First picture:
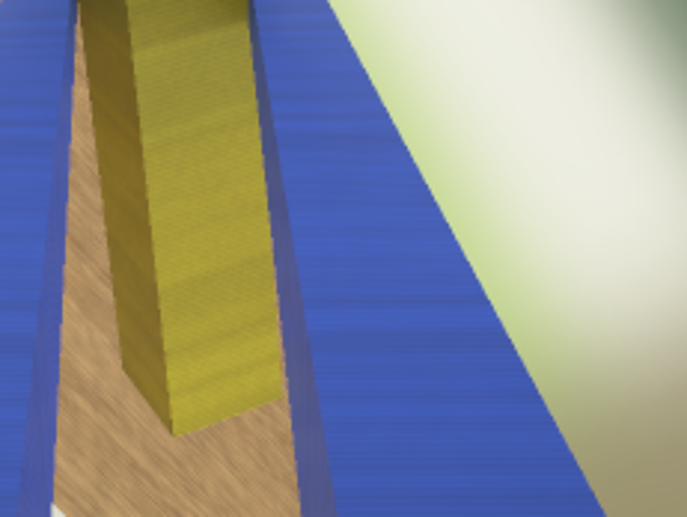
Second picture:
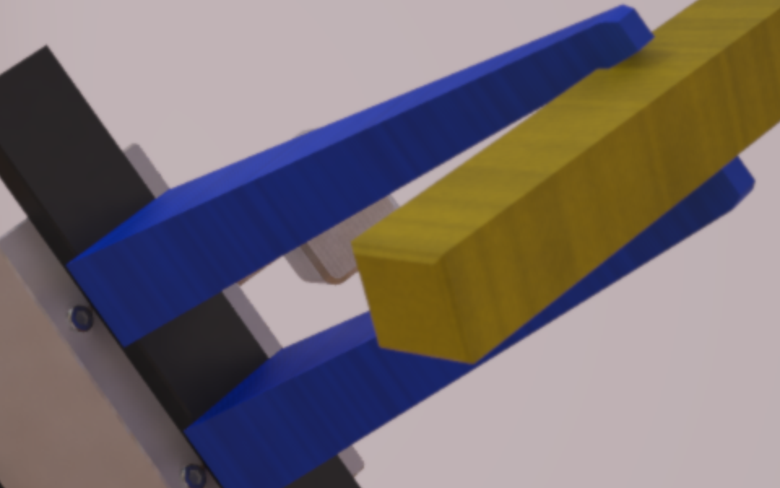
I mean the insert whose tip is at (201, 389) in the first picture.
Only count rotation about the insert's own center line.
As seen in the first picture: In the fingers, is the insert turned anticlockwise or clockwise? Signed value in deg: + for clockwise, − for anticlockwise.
-25
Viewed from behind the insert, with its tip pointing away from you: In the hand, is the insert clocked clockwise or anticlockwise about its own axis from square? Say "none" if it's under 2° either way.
Anticlockwise
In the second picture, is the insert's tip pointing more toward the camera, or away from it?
Toward
